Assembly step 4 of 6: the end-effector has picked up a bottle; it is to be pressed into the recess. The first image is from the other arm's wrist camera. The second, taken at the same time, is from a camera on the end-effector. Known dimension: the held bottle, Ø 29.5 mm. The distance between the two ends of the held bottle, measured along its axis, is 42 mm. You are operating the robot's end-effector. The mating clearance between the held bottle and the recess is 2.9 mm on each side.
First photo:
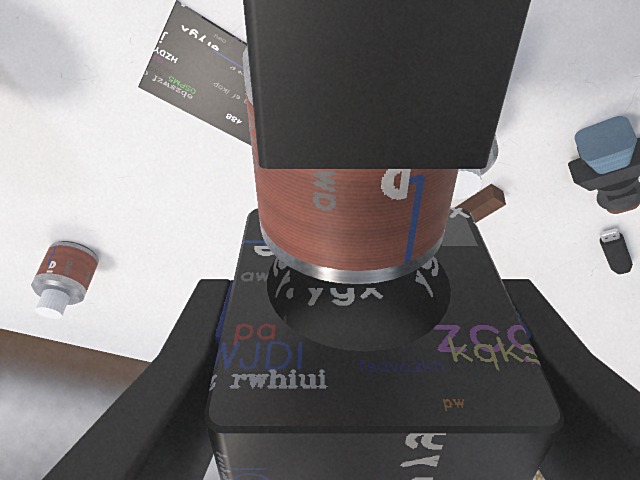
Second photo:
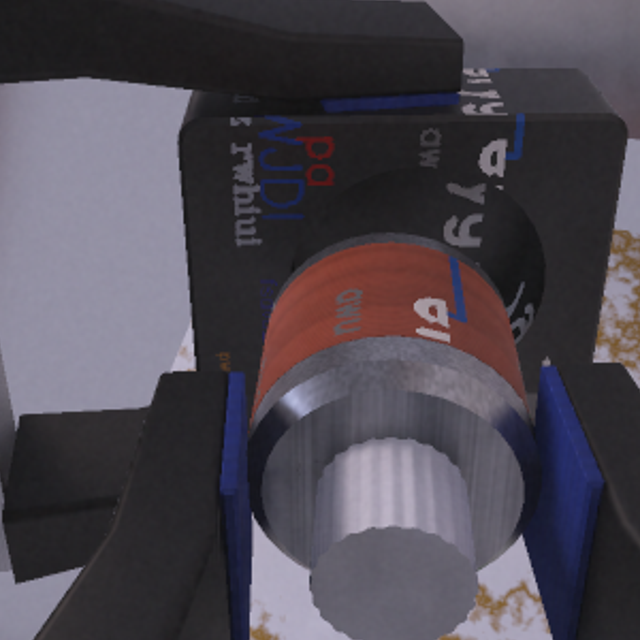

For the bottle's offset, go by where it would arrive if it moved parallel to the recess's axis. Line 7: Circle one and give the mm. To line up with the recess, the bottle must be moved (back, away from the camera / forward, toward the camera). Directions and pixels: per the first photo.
Back, away from the camera, 5 mm
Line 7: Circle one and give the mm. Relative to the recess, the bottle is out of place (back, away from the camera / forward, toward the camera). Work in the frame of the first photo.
Forward, toward the camera, 5 mm
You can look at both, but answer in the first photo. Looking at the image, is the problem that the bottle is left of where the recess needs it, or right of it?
It's left of it.
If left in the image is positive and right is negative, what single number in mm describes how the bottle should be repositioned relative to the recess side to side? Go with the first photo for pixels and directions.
-2 mm
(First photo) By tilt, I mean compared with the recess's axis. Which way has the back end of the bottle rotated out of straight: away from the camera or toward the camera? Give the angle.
Toward the camera, 3°
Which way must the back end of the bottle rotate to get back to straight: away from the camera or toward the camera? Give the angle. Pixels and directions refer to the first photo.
Away from the camera, 3°
